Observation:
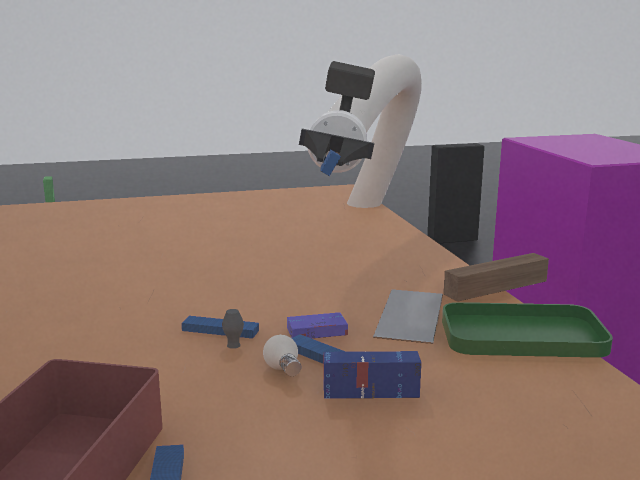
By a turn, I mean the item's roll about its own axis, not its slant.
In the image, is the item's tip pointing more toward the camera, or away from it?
Toward
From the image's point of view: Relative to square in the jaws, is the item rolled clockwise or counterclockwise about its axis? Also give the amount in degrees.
Clockwise, 19 deg
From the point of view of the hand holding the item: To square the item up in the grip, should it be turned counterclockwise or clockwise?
Clockwise
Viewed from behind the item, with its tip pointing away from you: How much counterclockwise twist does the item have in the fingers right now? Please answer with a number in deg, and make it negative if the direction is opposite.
+19
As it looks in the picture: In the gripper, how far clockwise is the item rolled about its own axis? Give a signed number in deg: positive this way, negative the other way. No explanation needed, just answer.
+19
